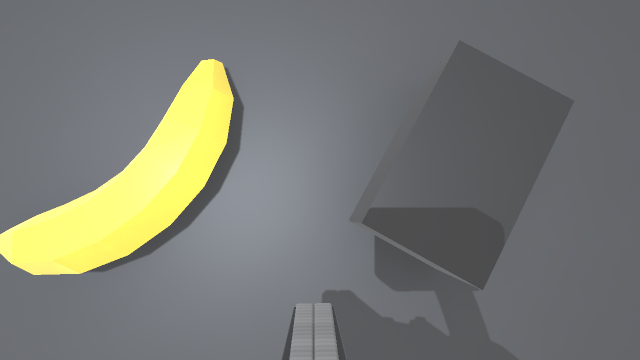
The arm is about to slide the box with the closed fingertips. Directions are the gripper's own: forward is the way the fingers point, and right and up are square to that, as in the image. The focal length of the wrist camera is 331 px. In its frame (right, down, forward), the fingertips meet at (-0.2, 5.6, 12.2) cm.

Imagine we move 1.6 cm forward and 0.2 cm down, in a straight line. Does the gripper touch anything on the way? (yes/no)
no
